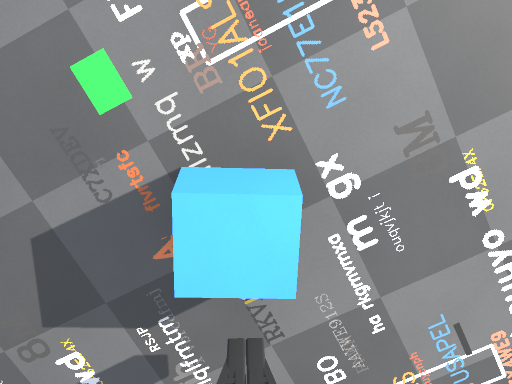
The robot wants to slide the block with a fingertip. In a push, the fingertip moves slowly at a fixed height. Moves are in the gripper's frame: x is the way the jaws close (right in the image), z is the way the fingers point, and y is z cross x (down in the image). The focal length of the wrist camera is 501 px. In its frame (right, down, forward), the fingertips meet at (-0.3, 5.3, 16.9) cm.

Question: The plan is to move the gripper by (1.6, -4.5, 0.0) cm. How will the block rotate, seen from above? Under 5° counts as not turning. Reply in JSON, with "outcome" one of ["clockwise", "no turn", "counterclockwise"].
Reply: {"outcome": "counterclockwise"}

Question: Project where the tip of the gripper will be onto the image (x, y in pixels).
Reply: (297, 226)

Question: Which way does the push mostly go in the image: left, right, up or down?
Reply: up

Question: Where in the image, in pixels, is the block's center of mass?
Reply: (236, 230)
